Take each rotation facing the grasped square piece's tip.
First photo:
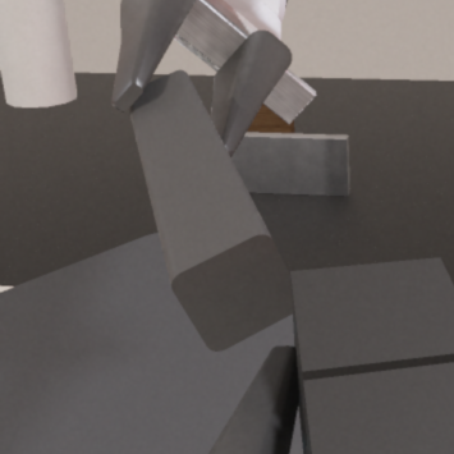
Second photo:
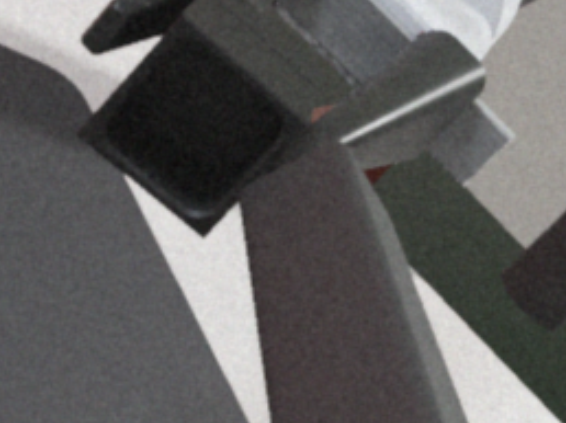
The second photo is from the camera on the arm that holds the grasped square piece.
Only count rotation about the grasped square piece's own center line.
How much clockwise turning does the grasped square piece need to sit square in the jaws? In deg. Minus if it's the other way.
-26

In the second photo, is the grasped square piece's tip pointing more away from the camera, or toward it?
Away
